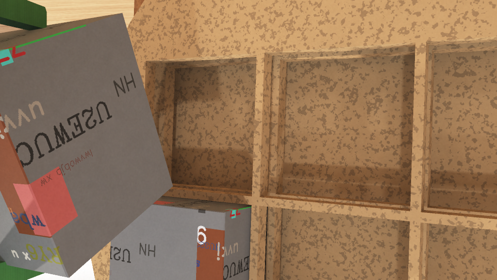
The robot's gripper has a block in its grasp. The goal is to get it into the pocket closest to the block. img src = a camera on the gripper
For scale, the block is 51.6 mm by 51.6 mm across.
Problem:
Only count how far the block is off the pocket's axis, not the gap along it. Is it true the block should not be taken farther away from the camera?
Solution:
Yes
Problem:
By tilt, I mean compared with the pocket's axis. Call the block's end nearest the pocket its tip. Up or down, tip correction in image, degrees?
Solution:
Down 26°
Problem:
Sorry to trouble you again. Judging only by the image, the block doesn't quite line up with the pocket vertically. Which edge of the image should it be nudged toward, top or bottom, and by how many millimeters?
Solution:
Bottom, 1.7 mm
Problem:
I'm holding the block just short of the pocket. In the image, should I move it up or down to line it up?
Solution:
down
